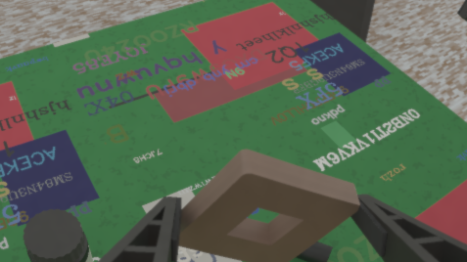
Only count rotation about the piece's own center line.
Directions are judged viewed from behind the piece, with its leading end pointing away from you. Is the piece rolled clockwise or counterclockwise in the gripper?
clockwise

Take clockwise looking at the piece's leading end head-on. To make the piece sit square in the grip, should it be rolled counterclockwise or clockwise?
clockwise

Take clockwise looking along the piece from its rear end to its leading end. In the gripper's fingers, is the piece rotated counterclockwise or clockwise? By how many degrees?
clockwise, 29°

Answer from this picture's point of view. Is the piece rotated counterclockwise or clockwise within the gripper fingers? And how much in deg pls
clockwise, 29°
